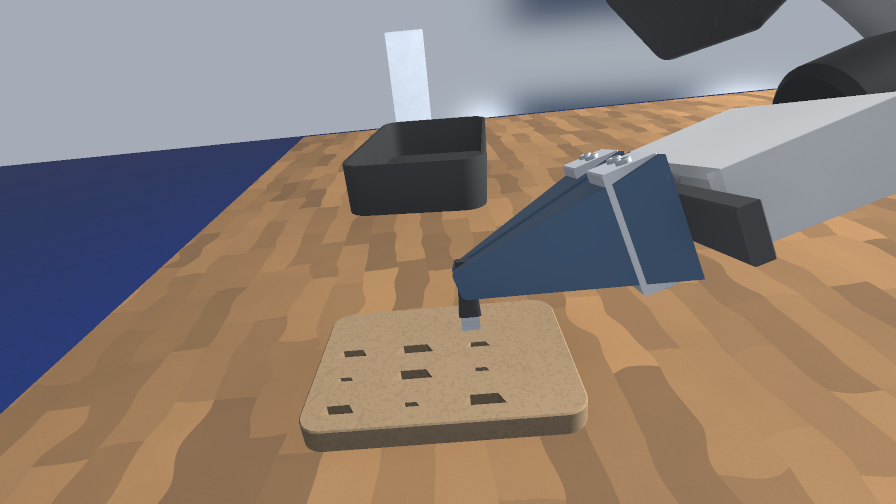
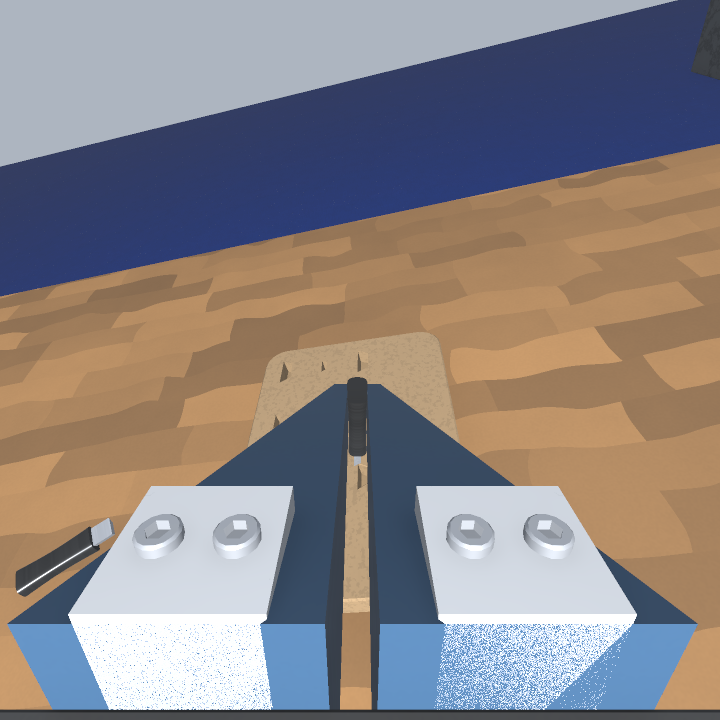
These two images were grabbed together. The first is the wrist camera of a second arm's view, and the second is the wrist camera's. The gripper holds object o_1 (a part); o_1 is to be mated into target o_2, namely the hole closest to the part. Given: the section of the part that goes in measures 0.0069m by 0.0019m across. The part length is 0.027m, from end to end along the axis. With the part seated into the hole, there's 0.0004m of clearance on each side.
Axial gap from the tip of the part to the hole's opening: 6.8 mm
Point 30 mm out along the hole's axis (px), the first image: (473, 274)
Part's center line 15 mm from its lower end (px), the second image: (357, 422)
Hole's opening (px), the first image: (478, 343)
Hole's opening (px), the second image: (362, 475)
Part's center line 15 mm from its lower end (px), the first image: (467, 291)
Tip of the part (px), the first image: (471, 329)
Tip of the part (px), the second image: (357, 455)
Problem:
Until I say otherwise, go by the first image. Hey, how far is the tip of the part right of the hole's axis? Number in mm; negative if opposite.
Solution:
-2.1
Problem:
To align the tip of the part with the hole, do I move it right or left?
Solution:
Right
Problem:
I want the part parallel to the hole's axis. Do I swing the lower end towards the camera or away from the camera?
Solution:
Away
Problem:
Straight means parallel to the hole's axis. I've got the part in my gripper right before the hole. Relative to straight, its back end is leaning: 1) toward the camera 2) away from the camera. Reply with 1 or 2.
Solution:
2
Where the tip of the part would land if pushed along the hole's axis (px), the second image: (362, 468)
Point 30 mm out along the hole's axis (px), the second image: (338, 409)
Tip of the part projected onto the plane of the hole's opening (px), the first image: (472, 344)
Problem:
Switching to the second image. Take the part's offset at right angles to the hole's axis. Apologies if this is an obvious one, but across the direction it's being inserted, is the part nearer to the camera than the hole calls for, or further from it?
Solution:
further
